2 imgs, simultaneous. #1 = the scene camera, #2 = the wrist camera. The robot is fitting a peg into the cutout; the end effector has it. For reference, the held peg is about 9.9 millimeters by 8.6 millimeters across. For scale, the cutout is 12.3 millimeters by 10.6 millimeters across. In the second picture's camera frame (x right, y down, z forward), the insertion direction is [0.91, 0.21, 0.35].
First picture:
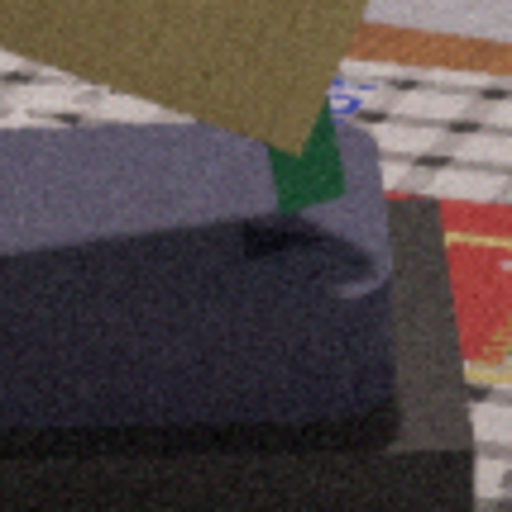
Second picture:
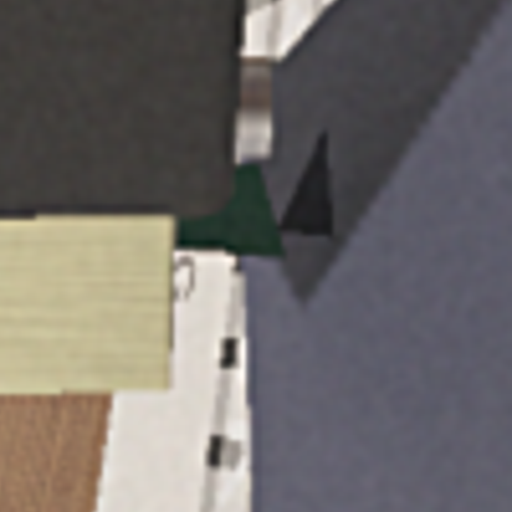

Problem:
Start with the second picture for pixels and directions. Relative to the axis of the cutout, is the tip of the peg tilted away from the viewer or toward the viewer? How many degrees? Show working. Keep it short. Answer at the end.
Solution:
If it were straight, the peg would be seen about 65° from end-on
It's seen about 50° from end-on
Its back end leans 65 - 50 = 15° toward the viewer, so its tip points away from the viewer
So: away, 15°
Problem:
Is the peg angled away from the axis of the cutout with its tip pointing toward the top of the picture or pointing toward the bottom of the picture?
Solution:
up
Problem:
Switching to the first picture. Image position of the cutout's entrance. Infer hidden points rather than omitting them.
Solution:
[273, 241]
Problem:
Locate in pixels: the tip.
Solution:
[302, 204]
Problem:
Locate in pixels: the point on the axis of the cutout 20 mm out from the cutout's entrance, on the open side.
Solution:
[269, 91]
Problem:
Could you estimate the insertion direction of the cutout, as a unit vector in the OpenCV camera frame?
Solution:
[0.05, 0.92, 0.38]
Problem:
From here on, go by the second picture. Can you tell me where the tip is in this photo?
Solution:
[254, 225]
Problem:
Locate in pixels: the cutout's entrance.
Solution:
[310, 197]
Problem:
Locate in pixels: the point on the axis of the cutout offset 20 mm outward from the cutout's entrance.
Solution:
[115, 150]
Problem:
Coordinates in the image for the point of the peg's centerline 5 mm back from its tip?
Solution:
[213, 221]
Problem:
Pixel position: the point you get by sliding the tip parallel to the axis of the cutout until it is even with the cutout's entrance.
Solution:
[292, 234]
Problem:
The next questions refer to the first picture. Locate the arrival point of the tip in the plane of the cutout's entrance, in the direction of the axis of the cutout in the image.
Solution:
[303, 234]
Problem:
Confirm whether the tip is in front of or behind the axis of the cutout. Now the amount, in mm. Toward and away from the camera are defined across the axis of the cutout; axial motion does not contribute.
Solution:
behind, 2.1 mm
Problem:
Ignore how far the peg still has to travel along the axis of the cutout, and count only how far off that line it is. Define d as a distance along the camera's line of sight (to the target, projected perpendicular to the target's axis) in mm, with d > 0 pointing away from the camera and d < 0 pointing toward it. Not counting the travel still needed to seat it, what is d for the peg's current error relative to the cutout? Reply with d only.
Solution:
2.1
